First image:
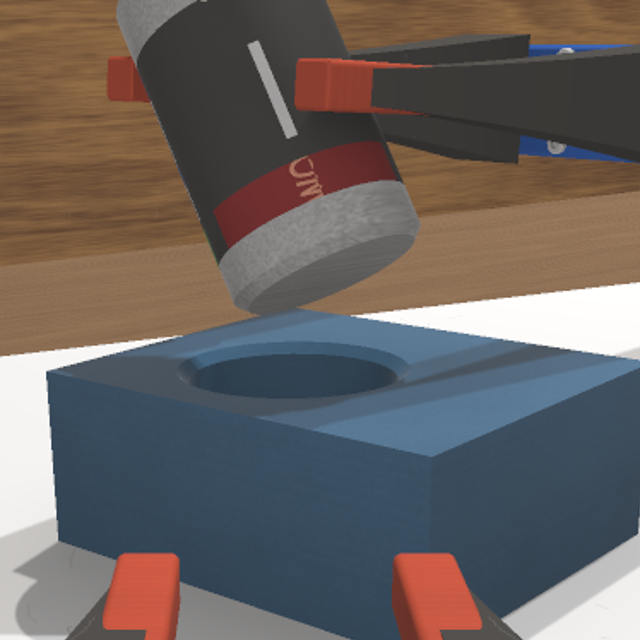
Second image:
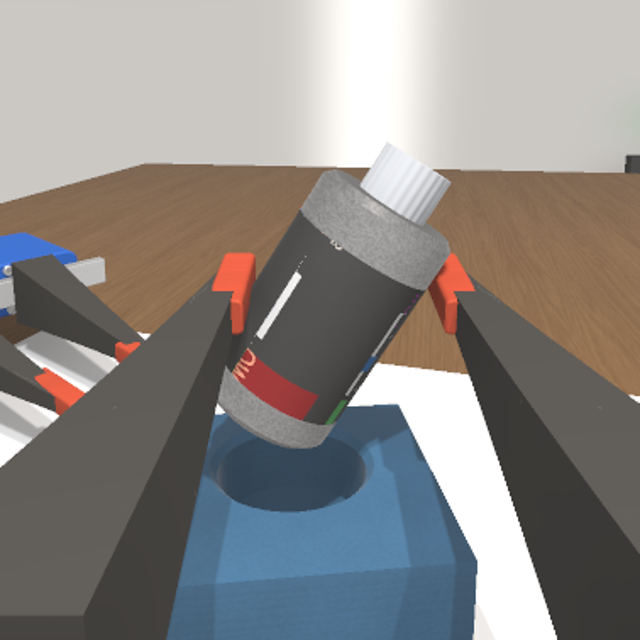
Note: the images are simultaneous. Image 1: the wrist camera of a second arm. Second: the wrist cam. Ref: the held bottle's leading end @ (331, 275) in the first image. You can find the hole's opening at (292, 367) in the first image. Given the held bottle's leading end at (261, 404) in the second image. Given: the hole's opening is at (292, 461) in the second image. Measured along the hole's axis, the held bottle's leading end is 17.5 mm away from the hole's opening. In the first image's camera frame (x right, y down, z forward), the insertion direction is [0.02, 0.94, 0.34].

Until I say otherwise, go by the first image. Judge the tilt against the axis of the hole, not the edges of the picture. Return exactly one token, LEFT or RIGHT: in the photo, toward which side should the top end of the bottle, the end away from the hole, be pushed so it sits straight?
RIGHT

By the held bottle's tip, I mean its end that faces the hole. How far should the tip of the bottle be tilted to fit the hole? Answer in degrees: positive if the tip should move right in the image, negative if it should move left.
-22.1°

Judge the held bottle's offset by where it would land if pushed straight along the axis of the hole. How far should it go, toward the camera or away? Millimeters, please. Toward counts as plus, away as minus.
-3.5 mm

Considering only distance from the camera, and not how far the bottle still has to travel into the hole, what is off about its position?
It is too close to the camera

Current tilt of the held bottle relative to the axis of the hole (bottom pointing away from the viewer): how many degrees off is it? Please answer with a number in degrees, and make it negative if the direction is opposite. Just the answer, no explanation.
-23.6
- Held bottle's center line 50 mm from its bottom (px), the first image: (225, 22)
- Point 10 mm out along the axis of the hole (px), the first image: (292, 314)
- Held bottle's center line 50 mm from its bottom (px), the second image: (368, 240)
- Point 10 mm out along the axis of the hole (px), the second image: (291, 426)
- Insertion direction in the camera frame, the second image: [0.00, 0.98, 0.22]
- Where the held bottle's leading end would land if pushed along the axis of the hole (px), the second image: (262, 467)
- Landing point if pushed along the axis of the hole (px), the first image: (331, 372)
